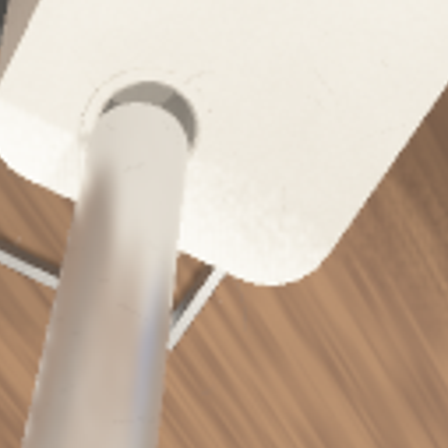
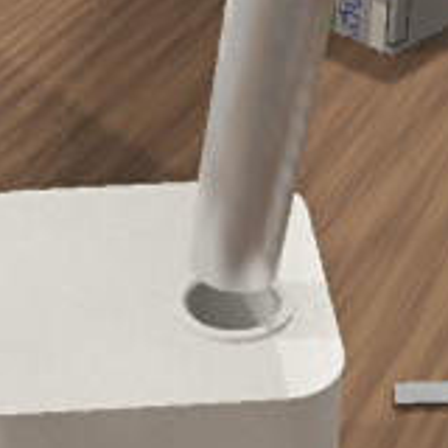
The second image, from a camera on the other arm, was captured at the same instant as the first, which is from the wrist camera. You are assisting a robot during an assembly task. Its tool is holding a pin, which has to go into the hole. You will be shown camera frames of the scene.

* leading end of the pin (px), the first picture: (138, 148)
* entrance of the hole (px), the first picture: (146, 132)
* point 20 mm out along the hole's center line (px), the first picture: (151, 194)
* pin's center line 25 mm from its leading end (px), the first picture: (121, 251)
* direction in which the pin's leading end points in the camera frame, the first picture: [0.11, -0.66, 0.74]
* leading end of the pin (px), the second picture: (232, 262)
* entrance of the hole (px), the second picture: (233, 298)
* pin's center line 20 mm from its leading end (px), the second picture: (254, 146)
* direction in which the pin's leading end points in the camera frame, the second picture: [-0.12, 0.83, 0.55]
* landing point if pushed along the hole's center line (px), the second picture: (232, 305)
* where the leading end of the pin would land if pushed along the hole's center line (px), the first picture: (136, 125)
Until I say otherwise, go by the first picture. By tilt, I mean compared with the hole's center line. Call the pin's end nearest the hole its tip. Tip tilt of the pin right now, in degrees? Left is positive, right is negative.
-6°
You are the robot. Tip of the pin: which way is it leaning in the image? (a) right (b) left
a
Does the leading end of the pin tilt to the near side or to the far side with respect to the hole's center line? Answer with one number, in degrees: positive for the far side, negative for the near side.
-5
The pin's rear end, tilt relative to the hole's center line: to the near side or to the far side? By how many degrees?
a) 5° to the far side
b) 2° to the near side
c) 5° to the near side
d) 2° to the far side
a
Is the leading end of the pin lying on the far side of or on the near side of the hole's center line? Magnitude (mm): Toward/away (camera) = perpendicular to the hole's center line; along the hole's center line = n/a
1 mm to the near side
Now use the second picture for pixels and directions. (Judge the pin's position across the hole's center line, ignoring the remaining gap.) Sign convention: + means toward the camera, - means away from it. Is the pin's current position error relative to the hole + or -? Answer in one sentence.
The error is +.
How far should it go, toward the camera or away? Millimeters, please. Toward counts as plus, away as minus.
-2 mm
